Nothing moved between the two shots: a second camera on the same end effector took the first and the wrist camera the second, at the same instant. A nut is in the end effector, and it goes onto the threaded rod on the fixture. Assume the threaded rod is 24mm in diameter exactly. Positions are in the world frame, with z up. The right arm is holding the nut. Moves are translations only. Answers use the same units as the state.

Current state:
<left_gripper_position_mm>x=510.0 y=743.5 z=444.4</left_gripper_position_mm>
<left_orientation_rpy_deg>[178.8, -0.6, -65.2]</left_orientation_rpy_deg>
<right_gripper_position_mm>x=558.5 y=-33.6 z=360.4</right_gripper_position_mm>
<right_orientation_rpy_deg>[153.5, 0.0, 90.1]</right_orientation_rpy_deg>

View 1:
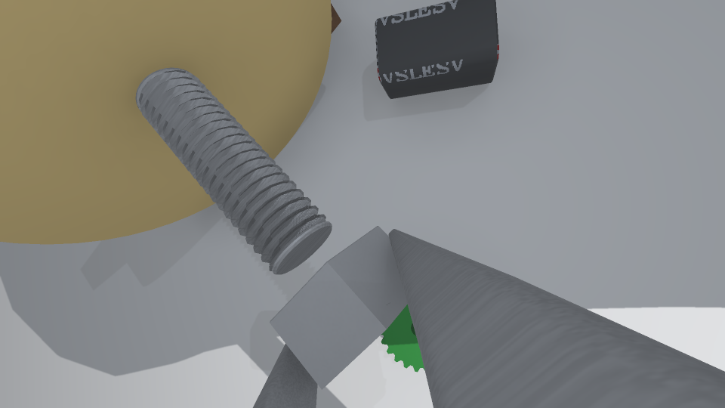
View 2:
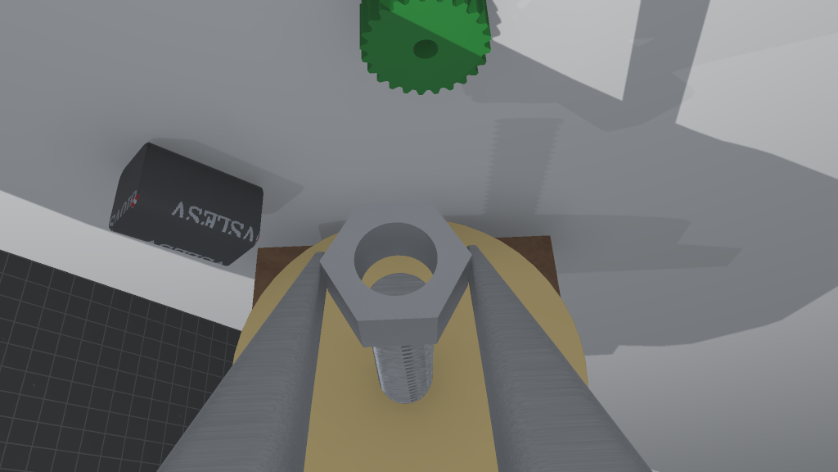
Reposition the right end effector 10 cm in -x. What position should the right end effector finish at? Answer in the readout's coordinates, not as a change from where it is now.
x=458.5 y=-33.6 z=360.4
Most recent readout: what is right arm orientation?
[153.5, 0.0, 90.1]
